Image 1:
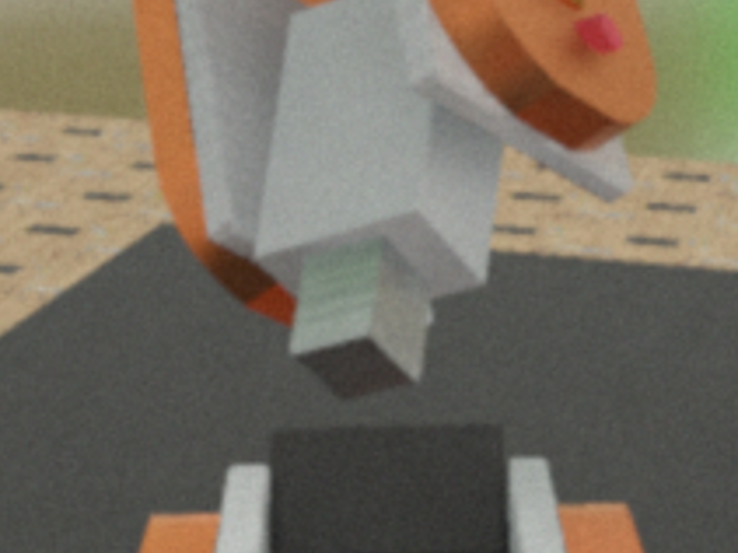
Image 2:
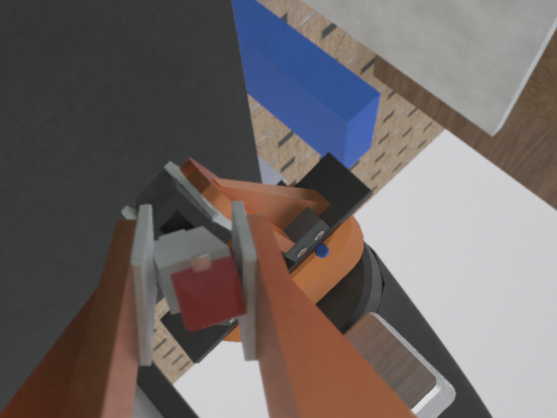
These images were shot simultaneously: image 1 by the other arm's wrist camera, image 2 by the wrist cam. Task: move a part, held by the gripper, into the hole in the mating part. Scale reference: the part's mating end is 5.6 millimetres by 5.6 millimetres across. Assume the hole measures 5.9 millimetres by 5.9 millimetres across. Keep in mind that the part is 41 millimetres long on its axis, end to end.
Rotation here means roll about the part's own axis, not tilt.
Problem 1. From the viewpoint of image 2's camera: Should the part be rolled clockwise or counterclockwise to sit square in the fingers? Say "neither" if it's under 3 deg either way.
clockwise

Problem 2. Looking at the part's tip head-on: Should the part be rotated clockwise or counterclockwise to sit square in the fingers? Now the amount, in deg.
counterclockwise, 13 deg

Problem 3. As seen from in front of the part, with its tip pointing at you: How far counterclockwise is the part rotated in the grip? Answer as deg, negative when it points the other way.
-13
